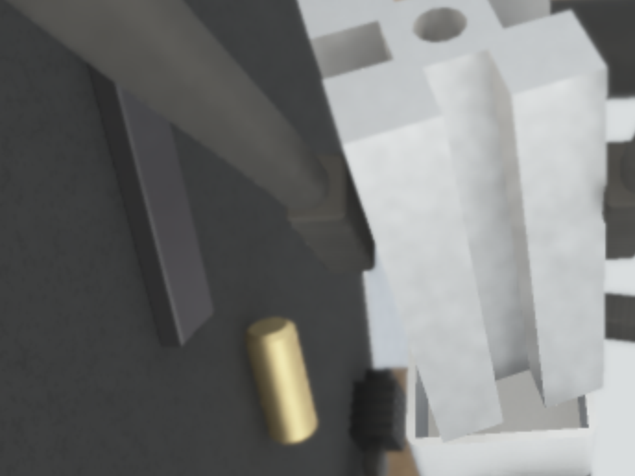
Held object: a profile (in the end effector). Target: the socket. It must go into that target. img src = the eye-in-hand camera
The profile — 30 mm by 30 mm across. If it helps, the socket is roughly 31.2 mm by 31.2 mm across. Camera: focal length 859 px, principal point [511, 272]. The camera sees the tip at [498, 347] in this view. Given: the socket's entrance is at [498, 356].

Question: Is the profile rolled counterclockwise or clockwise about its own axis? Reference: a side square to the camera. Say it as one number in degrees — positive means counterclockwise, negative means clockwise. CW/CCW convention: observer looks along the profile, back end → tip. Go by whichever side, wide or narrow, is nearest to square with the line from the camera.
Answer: 9
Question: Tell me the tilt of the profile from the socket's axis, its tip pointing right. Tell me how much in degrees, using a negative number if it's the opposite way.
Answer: 2
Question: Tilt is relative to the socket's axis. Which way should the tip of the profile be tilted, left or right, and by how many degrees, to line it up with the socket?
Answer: Left, 2 degrees
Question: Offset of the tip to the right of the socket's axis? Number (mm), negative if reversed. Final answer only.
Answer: 0
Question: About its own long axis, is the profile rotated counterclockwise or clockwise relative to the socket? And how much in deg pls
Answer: counterclockwise, 16 deg
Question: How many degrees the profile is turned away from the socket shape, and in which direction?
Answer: 16° counterclockwise
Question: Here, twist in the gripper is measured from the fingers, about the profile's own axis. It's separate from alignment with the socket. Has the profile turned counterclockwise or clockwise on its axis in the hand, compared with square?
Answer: counterclockwise
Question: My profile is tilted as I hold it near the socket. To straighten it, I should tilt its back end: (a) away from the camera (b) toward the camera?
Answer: b
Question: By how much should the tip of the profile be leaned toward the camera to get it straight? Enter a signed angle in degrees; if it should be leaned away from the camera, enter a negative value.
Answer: -3°
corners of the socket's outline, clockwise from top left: [417, 292], [573, 282], [588, 427], [414, 438]
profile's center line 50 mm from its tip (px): [464, 160]
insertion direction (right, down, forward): [0.04, 0.56, 0.83]
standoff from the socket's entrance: 4 mm
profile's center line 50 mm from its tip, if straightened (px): [480, 170]
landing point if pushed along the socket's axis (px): [499, 356]
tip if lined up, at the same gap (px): [497, 347]
